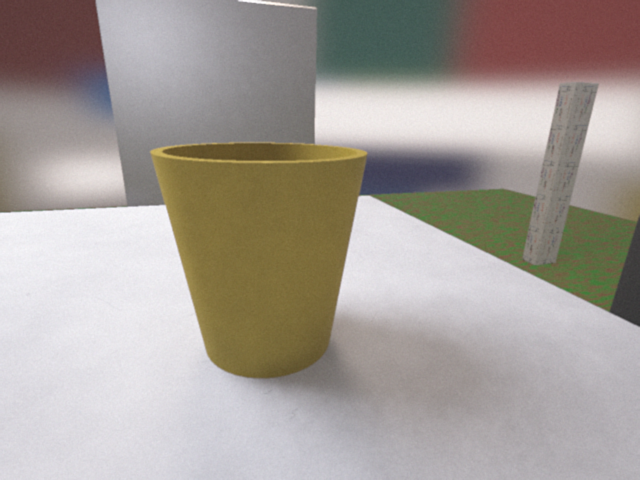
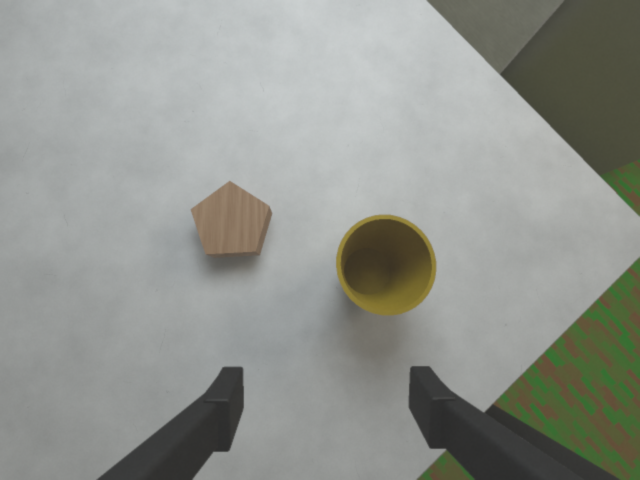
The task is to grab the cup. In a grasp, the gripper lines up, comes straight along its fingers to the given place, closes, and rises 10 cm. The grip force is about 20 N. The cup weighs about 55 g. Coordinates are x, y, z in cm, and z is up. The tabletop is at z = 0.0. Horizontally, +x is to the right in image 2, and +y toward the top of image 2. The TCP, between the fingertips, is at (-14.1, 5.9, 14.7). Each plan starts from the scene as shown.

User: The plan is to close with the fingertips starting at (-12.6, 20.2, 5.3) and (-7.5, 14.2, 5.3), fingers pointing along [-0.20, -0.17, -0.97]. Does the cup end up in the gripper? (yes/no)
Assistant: no

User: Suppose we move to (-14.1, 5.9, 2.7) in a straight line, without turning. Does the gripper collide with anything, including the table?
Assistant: No

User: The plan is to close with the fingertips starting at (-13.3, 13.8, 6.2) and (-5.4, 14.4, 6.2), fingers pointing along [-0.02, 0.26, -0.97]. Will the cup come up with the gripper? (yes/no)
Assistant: yes

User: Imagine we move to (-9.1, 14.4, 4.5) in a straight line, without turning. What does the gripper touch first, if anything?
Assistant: The cup

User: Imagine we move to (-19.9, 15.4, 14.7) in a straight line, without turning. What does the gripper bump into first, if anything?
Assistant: Nothing
